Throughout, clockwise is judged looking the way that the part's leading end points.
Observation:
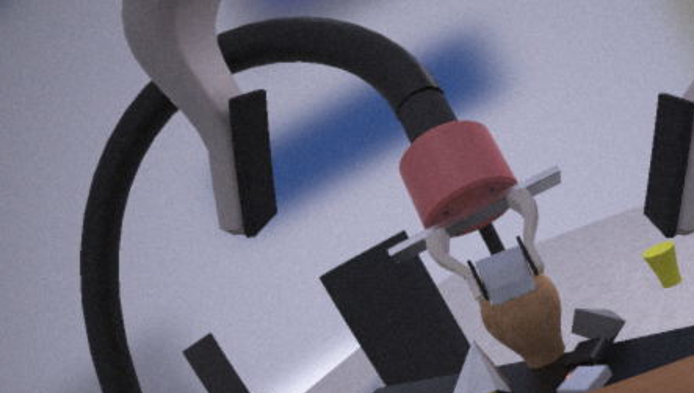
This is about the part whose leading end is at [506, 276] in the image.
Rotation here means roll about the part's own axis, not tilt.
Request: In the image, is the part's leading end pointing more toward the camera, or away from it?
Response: toward
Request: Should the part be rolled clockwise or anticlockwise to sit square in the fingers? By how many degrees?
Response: 6° clockwise
